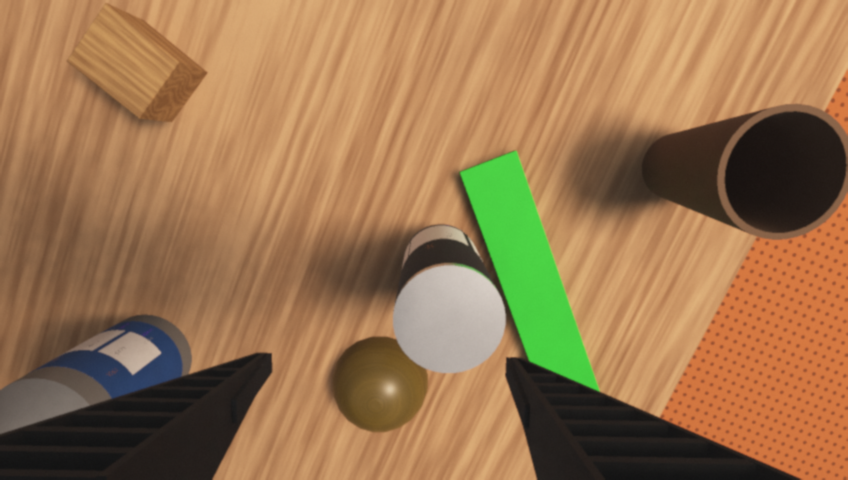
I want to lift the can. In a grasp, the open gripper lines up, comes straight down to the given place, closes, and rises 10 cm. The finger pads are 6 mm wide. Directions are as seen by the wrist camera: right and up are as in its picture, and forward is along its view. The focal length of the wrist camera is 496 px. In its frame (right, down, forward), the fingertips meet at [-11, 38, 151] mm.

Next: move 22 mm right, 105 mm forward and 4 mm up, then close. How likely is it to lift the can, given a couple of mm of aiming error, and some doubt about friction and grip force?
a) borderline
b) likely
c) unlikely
b

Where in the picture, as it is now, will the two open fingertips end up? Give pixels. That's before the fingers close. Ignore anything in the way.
[377, 303] and [515, 306]

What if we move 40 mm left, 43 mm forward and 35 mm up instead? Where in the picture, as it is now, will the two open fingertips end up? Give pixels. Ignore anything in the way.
[203, 246] and [385, 249]

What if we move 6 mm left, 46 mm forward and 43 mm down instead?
[293, 441] and [472, 444]
